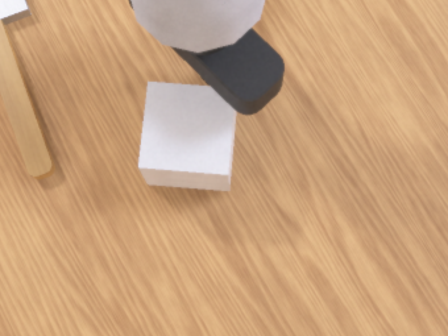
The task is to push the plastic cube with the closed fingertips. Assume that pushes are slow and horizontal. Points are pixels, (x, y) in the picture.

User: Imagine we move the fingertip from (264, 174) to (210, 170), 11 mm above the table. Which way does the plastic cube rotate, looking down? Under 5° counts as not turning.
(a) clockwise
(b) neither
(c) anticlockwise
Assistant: a
